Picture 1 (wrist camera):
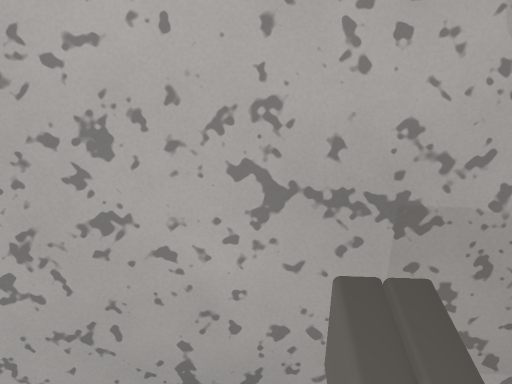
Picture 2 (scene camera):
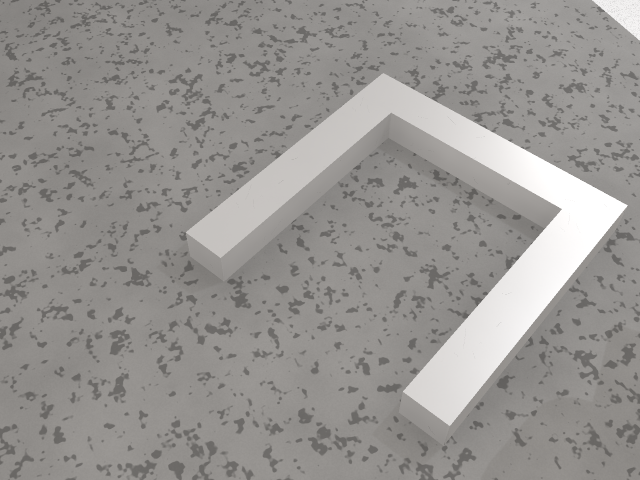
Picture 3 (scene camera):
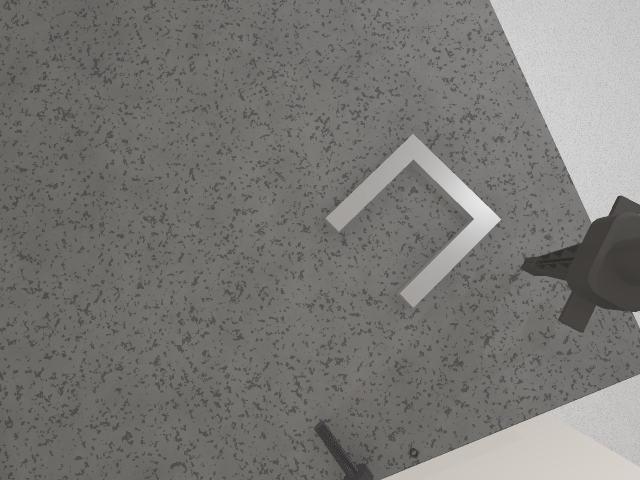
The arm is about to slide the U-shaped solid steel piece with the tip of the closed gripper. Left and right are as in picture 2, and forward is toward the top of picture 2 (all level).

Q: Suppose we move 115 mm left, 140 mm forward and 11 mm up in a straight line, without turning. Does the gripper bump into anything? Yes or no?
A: No
